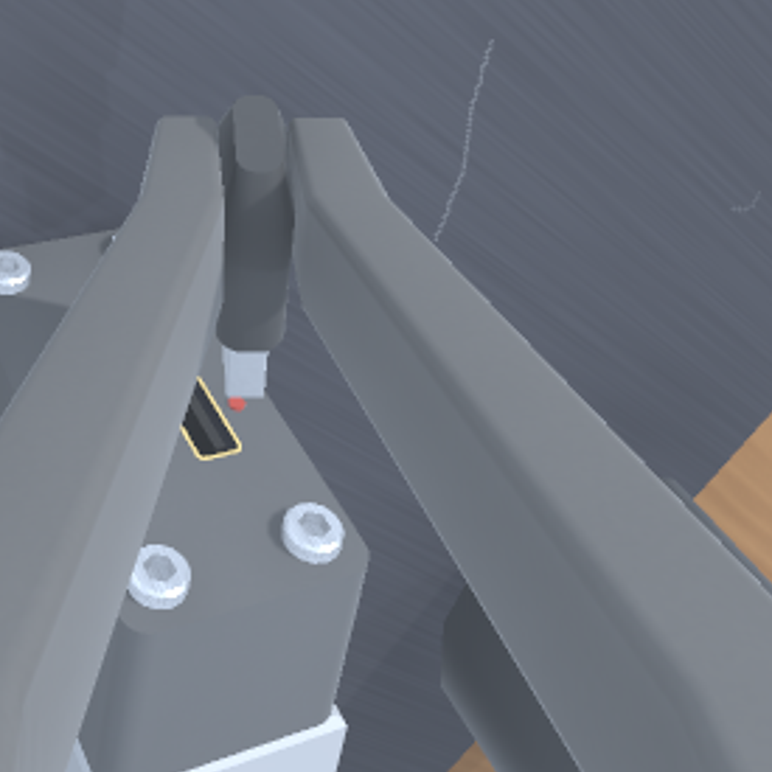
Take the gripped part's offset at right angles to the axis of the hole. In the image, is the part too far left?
No
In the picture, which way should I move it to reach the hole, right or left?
left
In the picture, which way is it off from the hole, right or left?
right
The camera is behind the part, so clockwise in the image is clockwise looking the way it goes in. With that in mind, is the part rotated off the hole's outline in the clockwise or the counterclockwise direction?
It's rotated off in the clockwise direction.
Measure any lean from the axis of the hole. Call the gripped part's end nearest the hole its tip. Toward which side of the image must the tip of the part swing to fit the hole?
Left
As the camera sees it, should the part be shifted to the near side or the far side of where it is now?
the near side
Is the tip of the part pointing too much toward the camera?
No
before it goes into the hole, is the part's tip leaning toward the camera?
no
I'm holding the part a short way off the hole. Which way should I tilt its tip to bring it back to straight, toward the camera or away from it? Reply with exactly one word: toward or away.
toward
